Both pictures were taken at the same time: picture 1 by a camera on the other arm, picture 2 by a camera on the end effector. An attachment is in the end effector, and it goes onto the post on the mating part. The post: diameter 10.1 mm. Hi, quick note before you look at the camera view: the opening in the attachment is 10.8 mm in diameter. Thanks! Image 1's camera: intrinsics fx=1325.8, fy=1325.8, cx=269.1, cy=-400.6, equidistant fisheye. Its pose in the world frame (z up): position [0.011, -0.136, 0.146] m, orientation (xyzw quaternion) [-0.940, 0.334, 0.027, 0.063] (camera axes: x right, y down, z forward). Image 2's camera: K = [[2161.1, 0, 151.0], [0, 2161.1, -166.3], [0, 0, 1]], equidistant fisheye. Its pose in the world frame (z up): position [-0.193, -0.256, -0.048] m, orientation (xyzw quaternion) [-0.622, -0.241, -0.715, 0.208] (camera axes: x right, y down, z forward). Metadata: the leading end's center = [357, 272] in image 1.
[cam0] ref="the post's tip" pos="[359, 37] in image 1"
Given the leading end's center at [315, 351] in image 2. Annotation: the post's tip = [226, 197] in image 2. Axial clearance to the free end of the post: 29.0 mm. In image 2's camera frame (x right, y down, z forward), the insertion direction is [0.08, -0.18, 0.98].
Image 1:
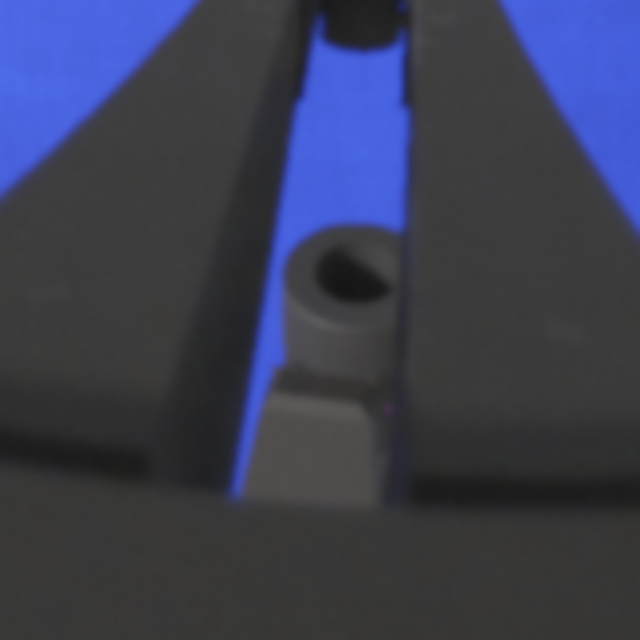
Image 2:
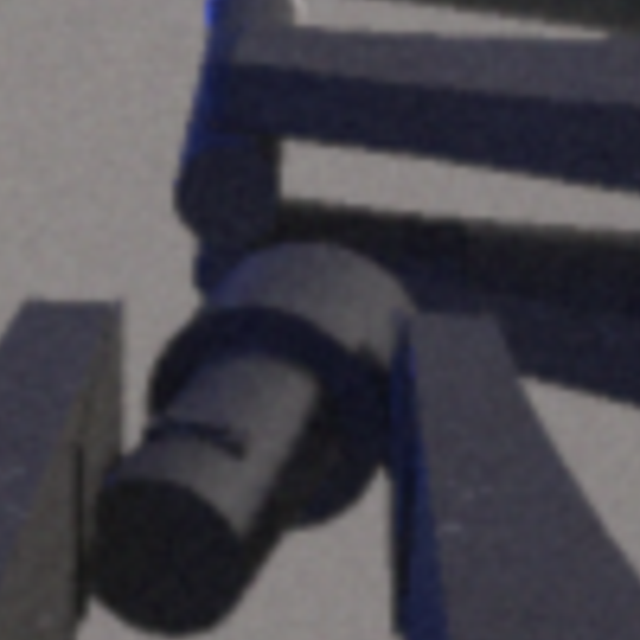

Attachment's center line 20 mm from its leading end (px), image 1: [352, 366]
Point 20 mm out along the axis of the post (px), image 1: [350, 177]
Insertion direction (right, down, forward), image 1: [0.04, -1.00, -0.08]
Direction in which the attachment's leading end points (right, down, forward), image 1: [-0.01, -0.94, -0.34]
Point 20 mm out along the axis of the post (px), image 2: [214, 276]
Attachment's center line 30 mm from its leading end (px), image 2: [193, 513]
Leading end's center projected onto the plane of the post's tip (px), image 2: [319, 226]
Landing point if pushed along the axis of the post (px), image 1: [372, 68]
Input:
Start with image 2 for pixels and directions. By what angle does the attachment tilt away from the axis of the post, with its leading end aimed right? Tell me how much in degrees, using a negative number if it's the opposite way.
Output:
15
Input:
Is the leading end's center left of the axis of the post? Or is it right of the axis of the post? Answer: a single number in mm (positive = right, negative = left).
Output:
8.9
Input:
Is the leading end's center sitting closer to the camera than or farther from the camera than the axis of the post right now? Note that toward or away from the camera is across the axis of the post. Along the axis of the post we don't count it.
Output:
Farther
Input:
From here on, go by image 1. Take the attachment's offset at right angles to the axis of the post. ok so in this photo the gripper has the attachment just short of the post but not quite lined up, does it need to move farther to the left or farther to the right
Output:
farther to the left
